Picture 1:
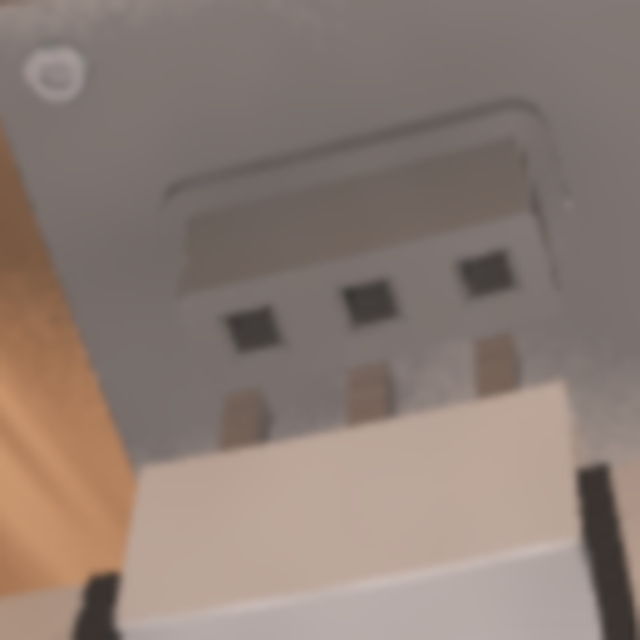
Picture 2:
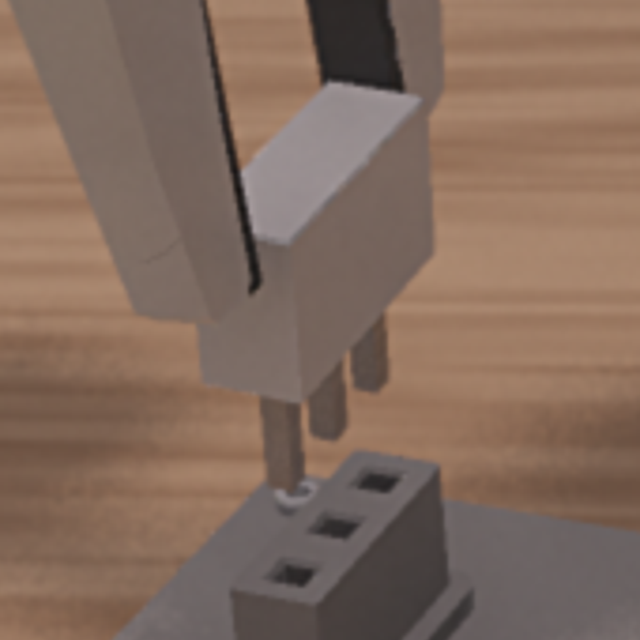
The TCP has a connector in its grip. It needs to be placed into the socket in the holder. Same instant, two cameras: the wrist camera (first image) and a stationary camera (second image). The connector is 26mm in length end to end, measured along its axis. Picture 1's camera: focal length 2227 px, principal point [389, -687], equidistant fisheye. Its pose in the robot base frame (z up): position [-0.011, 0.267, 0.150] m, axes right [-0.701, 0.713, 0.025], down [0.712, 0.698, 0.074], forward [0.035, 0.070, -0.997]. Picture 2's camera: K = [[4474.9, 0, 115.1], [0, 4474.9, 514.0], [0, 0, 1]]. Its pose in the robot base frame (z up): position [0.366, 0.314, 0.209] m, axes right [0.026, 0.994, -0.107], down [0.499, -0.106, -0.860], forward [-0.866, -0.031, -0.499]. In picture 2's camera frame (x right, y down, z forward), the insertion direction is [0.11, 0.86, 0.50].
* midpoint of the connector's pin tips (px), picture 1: [372, 380]
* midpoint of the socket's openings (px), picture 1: [370, 307]
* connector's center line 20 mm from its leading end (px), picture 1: [368, 579]
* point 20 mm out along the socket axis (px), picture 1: [376, 472]
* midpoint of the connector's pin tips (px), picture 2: [329, 432]
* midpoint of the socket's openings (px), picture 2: [336, 524]
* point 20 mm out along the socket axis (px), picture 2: [316, 314]
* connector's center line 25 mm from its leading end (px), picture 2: [310, 169]
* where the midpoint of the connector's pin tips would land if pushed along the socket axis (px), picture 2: [338, 525]
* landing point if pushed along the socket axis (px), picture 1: [369, 310]
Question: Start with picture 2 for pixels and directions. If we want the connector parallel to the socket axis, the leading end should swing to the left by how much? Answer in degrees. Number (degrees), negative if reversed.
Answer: -1.1
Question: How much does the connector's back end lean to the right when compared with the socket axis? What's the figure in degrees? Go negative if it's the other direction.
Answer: 1.1
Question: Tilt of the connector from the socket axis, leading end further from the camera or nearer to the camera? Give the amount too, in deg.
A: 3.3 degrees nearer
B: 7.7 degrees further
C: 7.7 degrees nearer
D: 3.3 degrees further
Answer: D
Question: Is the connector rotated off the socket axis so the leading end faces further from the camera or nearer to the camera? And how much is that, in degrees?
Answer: further, 3.3 degrees
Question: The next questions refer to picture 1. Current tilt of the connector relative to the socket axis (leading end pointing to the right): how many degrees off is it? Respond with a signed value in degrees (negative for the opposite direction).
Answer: 1.7
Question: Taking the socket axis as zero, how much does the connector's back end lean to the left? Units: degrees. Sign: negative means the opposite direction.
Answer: 1.7
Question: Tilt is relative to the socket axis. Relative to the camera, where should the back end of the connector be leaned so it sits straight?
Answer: Toward the camera
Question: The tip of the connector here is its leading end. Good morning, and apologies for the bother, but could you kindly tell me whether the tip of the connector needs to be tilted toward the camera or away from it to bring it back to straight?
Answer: Away
